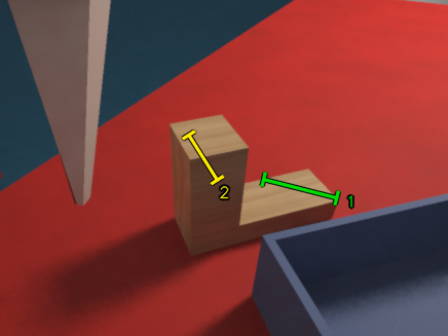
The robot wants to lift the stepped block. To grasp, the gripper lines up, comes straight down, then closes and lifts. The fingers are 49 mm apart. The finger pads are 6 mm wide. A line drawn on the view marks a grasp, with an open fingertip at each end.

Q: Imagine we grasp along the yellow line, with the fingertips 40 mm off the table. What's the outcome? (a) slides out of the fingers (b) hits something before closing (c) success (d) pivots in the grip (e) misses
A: b
